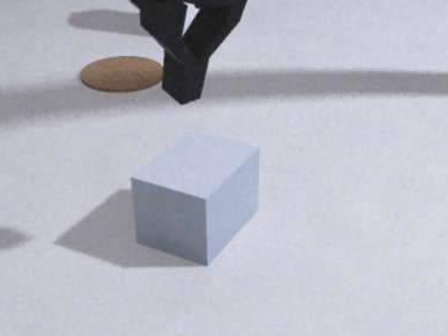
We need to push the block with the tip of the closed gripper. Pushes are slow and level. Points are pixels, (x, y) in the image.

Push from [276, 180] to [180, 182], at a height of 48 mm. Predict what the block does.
It slides, and turns clockwise by about 30° (seen from above).
